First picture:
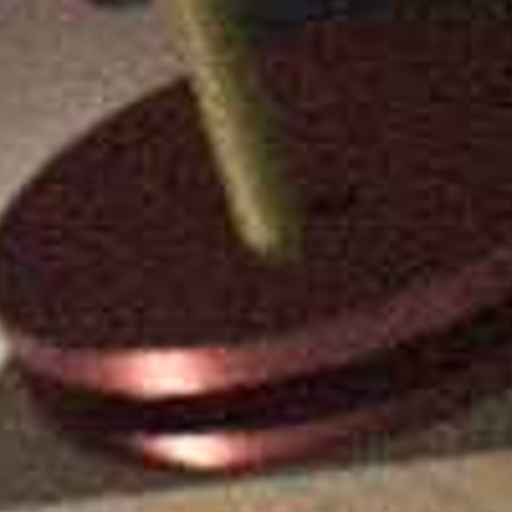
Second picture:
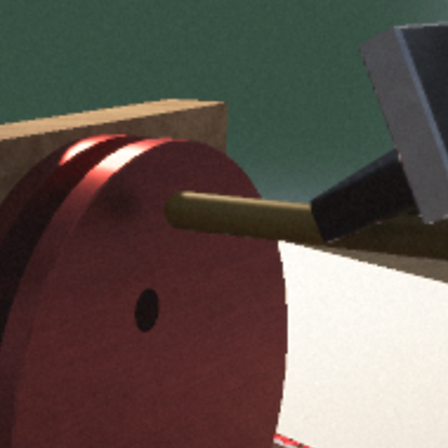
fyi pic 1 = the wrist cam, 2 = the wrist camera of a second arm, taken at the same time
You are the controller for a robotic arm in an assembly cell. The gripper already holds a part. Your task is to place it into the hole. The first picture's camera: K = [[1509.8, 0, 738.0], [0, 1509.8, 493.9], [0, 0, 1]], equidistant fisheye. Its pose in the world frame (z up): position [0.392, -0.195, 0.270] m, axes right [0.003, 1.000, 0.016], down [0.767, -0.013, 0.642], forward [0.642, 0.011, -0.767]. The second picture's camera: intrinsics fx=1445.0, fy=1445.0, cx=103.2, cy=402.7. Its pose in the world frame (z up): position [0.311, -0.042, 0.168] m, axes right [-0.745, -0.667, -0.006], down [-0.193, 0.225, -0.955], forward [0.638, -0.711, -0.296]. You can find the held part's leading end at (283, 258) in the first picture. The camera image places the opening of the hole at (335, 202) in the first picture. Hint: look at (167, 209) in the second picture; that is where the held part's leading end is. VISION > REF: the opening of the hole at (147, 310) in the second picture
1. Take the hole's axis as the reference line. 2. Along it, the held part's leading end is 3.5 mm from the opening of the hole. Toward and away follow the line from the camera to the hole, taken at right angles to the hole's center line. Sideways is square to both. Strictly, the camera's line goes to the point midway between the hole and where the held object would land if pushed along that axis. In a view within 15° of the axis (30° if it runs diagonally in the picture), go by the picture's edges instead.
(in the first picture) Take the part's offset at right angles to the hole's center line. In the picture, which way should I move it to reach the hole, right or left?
right

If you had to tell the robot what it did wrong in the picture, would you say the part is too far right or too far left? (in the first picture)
I'd say it's too far left.

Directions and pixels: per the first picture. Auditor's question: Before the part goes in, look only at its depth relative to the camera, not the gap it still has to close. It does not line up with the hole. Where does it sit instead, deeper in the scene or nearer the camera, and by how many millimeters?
Nearer the camera, 17.5 mm

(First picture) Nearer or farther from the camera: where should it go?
farther
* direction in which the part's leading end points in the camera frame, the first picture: [0.12, 0.76, 0.64]
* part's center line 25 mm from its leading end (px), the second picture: (288, 222)
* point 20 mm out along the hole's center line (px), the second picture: (240, 324)
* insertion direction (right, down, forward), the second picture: [-0.82, -0.16, 0.55]
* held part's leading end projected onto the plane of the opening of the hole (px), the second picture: (151, 207)
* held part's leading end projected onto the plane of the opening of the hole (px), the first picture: (291, 283)
